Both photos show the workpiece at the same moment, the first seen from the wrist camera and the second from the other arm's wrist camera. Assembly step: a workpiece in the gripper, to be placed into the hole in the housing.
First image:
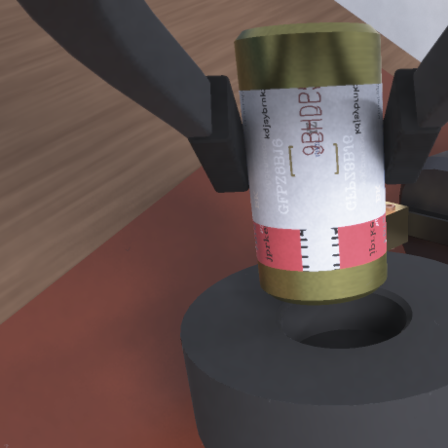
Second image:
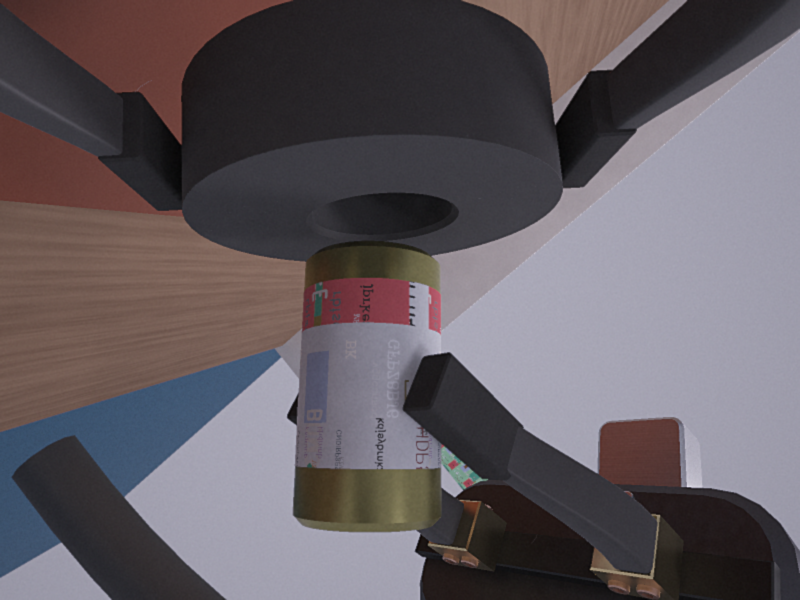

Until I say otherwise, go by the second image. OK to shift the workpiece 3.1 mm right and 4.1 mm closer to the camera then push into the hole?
No. Swing the workpiece's rear end 4.8° right and 3.6° farther from the camera, pivoting on its leading end. Then make that move, and guide it straight in.
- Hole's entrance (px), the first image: (343, 312)
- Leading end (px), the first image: (324, 284)
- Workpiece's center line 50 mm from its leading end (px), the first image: (311, 90)
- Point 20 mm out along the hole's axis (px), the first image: (341, 246)
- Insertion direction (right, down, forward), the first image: [0.03, 0.90, 0.44]
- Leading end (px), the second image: (373, 260)
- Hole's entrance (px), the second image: (382, 220)
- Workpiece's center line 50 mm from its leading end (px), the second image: (368, 463)
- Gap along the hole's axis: 9.3 mm
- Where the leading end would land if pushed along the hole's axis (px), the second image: (371, 225)
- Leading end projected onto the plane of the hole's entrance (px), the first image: (325, 315)

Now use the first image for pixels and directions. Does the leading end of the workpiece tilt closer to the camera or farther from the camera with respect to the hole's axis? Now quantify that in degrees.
Closer, 5.9°

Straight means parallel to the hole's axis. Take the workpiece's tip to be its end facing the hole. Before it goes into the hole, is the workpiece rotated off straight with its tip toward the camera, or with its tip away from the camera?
It's rotated with its tip toward the camera.

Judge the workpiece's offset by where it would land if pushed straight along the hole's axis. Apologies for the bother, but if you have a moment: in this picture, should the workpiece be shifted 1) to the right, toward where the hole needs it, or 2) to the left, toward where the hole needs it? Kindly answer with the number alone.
1

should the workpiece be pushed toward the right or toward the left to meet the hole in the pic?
toward the right
